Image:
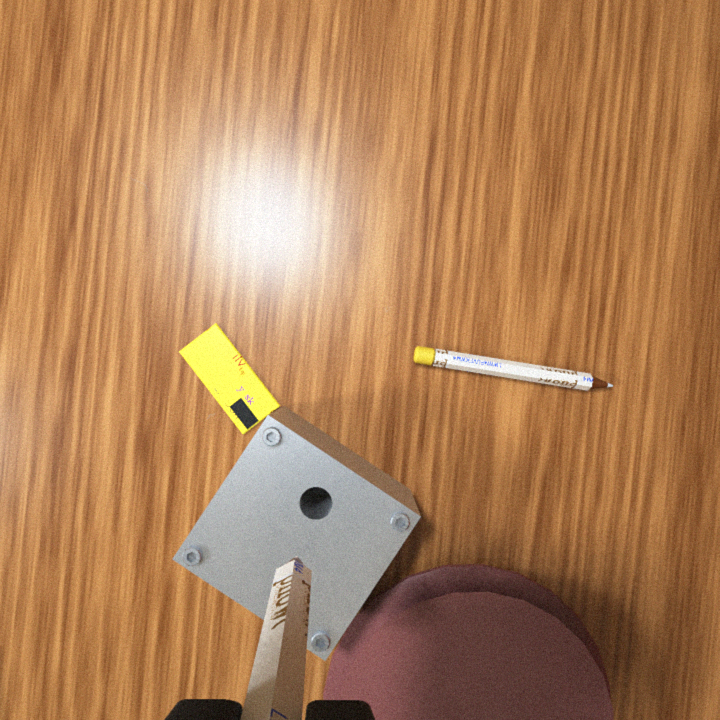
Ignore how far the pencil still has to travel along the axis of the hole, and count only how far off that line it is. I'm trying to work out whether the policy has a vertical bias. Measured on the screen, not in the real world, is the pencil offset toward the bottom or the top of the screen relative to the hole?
Top

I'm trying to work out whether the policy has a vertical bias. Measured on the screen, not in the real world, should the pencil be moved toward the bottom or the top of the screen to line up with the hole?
Bottom

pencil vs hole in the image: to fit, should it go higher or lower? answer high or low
low

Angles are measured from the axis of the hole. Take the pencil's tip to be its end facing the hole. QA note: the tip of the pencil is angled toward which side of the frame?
Left

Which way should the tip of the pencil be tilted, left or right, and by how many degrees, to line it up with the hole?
Right, 4 degrees

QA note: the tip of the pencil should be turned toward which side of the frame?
Right

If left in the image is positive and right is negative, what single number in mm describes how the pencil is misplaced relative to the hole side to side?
-3.3 mm

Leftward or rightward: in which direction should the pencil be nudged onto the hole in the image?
Leftward

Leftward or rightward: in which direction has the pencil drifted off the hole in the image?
Rightward
